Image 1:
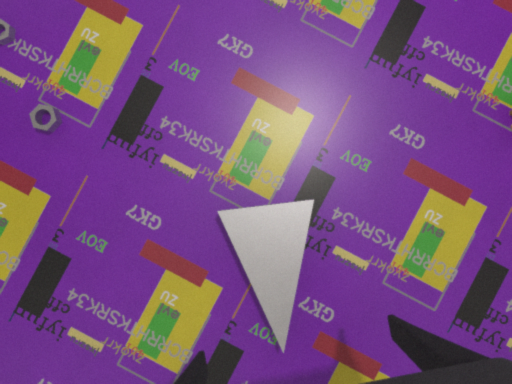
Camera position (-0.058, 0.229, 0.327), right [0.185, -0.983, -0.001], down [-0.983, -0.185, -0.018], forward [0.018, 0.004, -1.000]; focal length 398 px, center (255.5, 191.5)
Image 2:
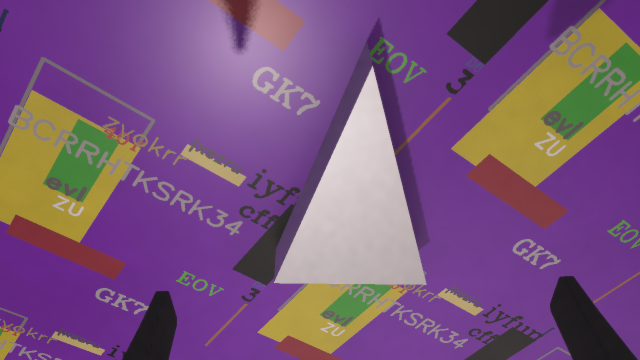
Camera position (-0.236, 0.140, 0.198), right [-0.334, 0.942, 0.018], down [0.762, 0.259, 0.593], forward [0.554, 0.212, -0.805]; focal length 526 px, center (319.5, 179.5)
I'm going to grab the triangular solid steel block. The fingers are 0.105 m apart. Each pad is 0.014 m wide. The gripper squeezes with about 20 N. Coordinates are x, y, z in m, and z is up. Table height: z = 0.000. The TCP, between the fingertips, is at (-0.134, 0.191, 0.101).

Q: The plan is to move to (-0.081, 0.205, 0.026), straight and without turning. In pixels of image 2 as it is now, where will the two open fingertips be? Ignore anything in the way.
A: (217, 254) and (449, 246)

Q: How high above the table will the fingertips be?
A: 0.026 m

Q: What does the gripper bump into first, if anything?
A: Nothing

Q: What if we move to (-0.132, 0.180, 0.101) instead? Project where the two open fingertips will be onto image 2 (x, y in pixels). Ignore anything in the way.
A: (133, 303) and (516, 289)

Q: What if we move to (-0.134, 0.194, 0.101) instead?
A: (185, 307) and (564, 293)

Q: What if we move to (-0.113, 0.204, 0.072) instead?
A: (216, 287) and (519, 275)

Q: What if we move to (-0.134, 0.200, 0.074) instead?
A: (218, 244) and (545, 232)

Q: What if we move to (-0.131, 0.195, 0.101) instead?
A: (186, 317) and (559, 303)
